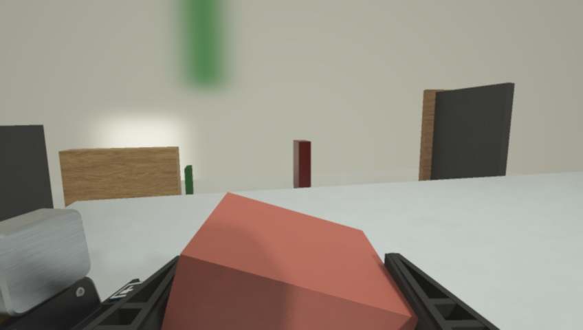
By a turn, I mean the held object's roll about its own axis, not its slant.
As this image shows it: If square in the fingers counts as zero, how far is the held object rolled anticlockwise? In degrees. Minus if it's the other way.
-17

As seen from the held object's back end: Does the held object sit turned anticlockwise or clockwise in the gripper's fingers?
Clockwise

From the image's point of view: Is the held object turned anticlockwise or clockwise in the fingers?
Clockwise
